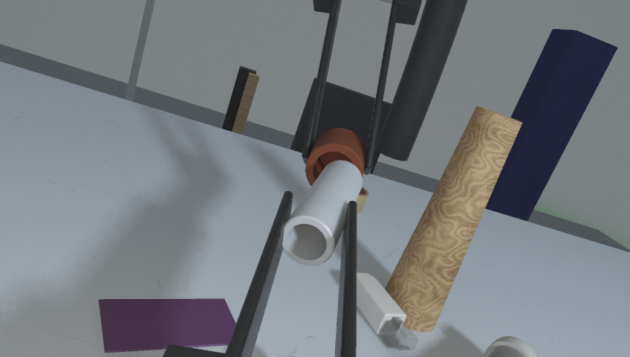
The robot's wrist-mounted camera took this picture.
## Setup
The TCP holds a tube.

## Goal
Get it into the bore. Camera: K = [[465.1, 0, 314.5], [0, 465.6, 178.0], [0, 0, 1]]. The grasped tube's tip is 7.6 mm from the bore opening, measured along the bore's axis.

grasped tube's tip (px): (341, 180)
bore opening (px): (334, 171)
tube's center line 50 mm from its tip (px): (313, 229)
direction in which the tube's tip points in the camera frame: [0.25, -0.35, 0.90]
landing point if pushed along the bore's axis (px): (343, 174)

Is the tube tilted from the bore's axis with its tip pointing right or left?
right

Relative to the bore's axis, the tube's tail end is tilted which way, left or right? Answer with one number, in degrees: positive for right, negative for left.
-6.3
